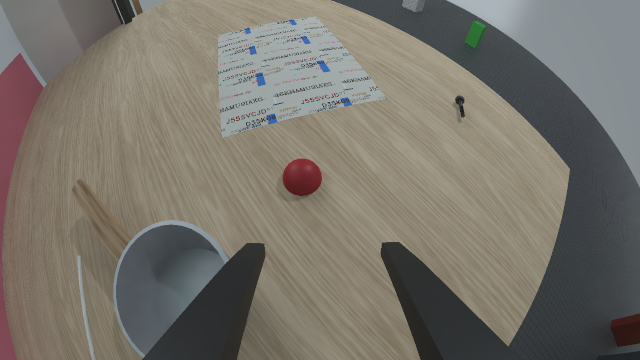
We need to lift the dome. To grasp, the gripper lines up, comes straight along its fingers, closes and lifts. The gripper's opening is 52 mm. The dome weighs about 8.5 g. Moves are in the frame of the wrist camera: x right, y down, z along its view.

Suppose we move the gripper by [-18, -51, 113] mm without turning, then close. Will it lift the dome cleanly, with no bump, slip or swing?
No
